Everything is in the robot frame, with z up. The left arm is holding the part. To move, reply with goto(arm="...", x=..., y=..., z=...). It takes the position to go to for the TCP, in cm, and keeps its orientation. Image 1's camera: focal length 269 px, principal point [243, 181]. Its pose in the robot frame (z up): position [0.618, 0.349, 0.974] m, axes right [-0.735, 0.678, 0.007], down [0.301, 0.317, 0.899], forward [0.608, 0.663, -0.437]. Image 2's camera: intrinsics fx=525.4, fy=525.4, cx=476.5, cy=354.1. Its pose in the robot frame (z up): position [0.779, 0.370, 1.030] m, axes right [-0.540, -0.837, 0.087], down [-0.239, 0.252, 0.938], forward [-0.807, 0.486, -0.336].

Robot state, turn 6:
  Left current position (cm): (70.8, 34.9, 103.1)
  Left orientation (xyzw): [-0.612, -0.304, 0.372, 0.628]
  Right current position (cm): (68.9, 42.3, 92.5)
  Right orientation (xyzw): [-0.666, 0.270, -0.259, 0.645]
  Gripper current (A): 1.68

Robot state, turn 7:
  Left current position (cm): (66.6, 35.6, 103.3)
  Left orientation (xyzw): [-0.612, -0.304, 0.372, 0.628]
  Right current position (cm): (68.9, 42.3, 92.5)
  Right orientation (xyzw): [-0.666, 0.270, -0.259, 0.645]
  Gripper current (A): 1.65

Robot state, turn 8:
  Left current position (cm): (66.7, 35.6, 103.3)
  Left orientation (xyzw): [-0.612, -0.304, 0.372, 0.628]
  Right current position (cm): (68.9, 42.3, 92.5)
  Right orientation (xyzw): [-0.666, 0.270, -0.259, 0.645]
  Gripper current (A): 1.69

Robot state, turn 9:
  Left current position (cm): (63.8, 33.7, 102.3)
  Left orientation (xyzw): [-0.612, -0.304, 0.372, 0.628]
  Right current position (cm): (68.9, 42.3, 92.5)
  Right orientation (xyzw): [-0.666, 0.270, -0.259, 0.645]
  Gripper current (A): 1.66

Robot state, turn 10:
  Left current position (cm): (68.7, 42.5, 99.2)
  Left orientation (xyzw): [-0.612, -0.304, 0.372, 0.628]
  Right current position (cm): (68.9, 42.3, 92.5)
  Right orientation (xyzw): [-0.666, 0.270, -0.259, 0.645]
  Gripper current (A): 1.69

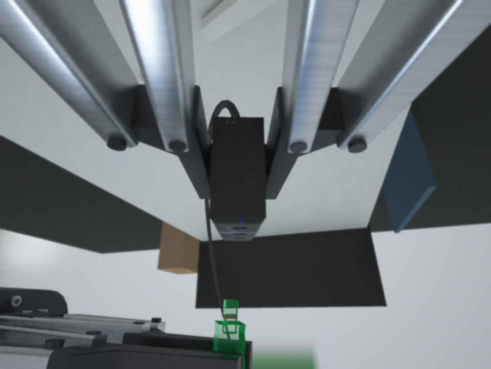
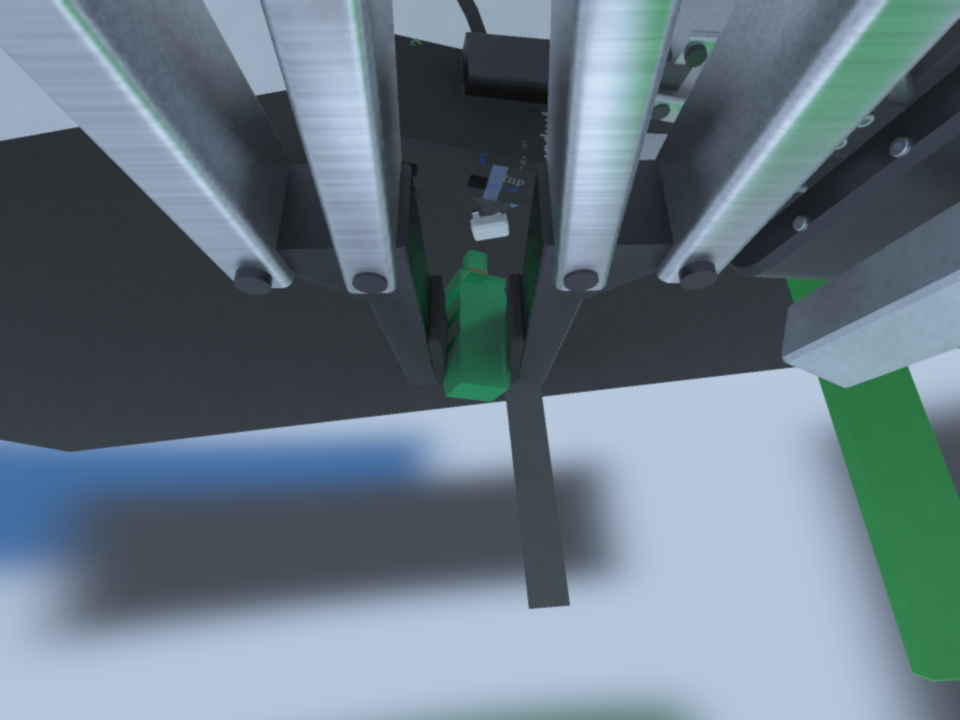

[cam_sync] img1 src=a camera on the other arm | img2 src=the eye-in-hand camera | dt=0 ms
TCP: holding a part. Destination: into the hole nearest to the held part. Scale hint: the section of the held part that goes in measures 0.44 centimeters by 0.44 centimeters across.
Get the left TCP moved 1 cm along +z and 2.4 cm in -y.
goto(arm="left", x=68.7, y=40.1, z=100.2)
